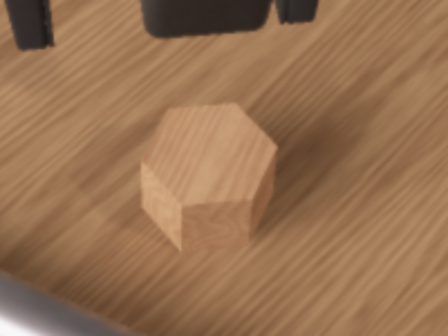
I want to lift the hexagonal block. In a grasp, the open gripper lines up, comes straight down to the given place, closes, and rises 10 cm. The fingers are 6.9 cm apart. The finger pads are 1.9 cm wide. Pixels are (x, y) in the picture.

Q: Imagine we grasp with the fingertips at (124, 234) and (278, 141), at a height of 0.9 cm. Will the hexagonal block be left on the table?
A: No
